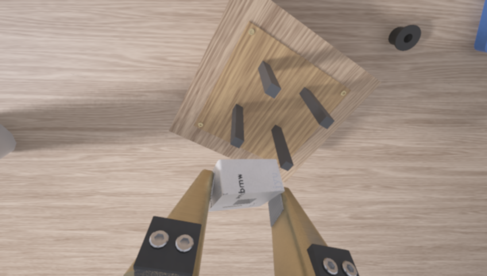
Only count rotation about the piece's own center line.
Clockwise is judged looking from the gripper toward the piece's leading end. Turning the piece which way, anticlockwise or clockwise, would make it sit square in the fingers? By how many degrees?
Anticlockwise, 4°
